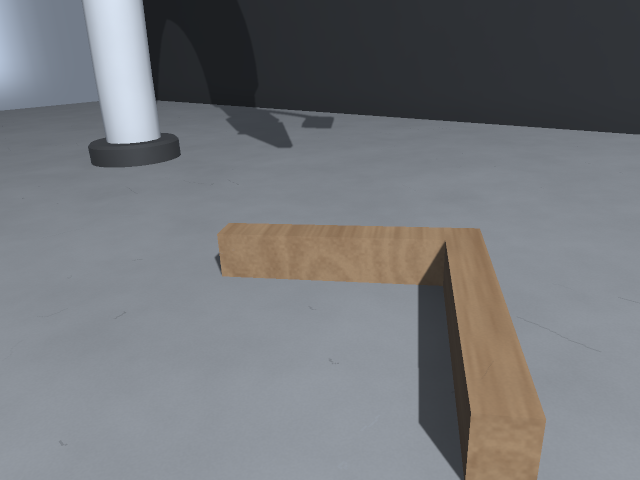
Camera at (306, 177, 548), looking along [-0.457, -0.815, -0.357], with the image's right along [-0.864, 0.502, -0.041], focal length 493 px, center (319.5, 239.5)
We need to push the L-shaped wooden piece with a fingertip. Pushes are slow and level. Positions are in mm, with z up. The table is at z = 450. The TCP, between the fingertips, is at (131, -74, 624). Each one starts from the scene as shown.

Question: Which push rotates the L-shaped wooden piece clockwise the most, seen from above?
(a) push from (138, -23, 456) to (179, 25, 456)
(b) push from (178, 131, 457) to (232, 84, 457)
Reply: (b)

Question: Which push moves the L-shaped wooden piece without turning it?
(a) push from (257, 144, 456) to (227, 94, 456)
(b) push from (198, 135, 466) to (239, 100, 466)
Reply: (a)

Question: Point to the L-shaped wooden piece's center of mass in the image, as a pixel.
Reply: (398, 283)

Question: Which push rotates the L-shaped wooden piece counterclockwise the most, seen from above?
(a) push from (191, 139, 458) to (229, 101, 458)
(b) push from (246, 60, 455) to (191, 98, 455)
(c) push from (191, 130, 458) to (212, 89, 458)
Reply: (b)
